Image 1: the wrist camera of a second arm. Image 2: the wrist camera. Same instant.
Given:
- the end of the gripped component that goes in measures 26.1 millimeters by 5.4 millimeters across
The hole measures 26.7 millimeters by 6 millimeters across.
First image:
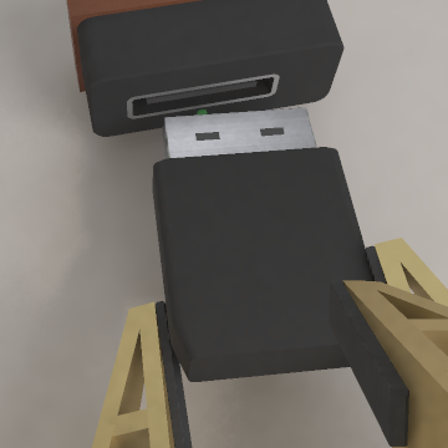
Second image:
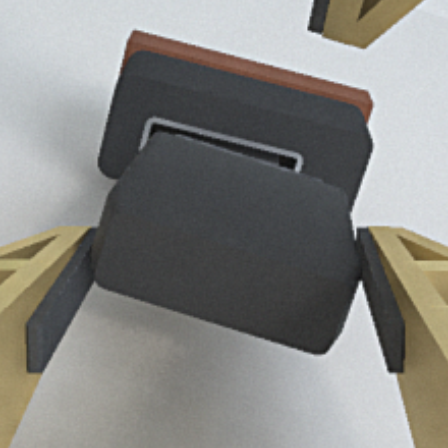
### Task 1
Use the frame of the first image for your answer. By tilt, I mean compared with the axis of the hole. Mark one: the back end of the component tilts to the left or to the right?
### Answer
left
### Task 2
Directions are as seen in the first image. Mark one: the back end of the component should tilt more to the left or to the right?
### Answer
right
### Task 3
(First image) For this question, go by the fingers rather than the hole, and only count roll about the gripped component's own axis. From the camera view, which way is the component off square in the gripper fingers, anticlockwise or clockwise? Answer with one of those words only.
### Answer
clockwise
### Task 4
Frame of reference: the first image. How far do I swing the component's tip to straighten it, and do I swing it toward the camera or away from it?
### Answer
9°, toward the camera
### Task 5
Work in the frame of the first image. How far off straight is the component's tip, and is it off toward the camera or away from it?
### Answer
9°, away from the camera
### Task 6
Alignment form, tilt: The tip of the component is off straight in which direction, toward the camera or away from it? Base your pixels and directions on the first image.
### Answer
The tip is off straight by 9° away from the camera.
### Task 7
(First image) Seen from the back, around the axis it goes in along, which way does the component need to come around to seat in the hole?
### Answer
Counterclockwise
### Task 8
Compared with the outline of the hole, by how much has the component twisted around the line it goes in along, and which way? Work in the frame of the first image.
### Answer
Clockwise, 2°.
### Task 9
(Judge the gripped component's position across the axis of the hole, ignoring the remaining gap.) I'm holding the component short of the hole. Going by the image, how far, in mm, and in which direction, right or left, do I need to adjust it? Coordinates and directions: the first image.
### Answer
4.3 mm, left
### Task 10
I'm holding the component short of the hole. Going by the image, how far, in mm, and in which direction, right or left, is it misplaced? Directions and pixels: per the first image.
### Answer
4.3 mm, right
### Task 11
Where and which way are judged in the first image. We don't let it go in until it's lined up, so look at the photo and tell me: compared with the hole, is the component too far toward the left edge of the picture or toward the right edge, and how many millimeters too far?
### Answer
Toward the right edge, 4.3 mm
